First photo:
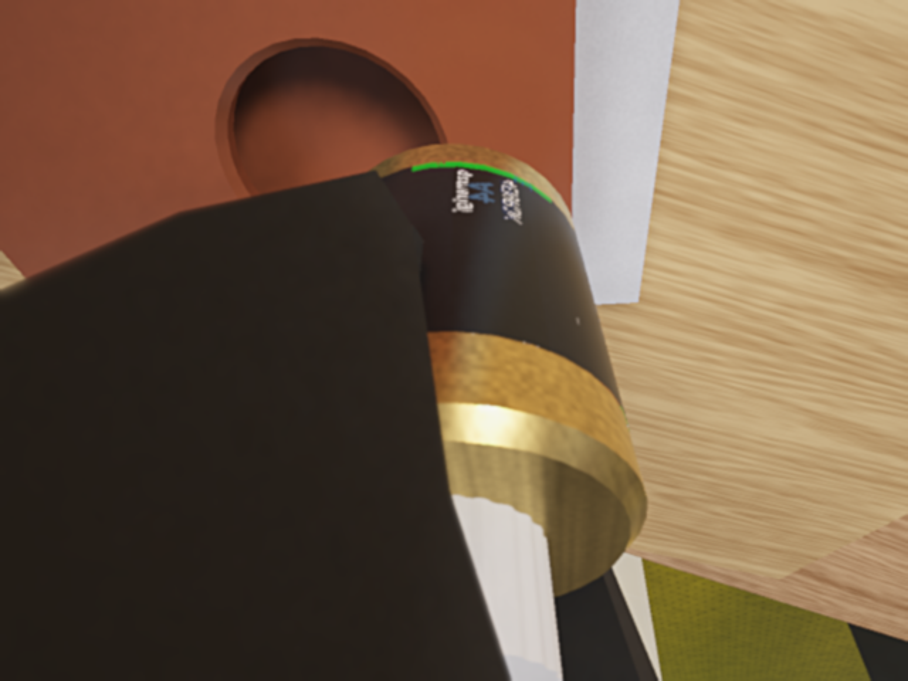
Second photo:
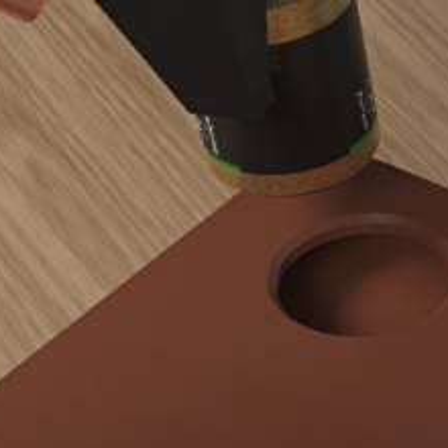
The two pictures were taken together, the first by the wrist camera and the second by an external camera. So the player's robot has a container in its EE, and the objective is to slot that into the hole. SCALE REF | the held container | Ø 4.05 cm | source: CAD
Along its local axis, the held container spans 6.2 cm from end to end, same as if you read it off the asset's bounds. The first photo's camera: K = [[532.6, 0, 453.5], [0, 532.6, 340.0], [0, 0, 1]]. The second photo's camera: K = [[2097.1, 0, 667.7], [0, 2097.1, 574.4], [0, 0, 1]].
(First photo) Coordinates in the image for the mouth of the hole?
[334, 168]

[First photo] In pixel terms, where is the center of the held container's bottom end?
[452, 255]

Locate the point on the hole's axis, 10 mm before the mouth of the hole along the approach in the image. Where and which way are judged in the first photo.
[321, 194]

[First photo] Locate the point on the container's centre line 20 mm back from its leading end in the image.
[450, 338]

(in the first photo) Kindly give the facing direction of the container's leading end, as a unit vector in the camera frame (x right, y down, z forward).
[0.01, -0.70, 0.72]

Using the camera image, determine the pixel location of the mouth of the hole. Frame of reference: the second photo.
[364, 273]

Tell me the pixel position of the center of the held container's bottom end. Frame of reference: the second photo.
[295, 151]

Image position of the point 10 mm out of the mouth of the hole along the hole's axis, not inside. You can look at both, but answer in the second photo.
[359, 239]

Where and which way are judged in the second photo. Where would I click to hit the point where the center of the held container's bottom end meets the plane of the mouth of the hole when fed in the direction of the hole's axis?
[306, 222]

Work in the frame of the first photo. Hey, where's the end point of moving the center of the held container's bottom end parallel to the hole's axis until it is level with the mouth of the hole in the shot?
[461, 193]

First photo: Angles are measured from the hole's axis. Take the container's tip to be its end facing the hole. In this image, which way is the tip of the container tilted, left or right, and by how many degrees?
Left, 3 degrees

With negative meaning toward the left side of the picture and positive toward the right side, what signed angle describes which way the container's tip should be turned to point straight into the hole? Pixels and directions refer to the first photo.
+3°

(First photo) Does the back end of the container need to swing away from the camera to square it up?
Yes

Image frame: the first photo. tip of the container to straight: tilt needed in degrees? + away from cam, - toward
-2°

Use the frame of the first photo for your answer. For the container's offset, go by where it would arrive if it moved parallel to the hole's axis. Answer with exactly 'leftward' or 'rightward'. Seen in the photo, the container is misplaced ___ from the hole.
rightward

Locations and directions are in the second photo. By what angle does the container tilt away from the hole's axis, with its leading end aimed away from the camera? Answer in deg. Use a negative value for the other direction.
-2

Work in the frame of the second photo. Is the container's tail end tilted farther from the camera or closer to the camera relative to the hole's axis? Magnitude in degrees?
2° farther

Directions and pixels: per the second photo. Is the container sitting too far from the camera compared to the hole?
Yes

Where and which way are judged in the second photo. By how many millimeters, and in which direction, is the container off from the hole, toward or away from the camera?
21.8 mm away from the camera
